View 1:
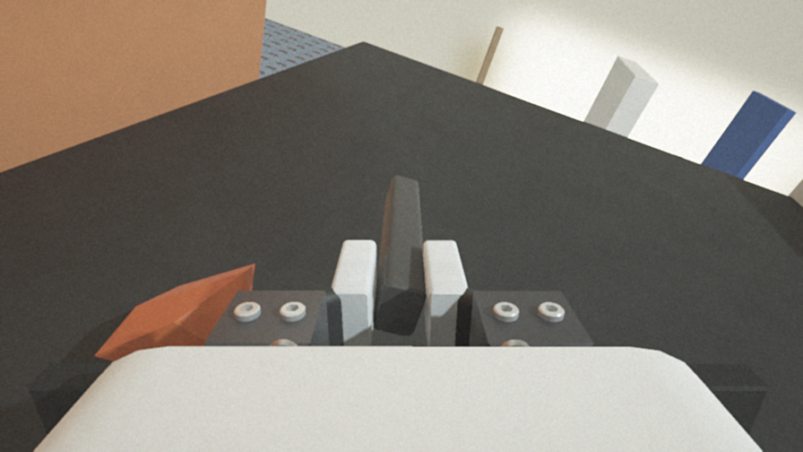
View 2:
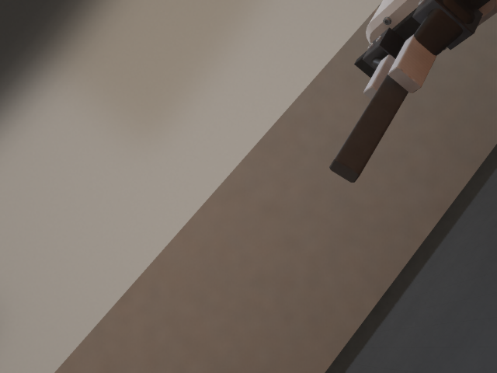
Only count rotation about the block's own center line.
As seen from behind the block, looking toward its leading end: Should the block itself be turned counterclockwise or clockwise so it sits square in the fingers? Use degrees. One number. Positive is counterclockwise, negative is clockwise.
+16
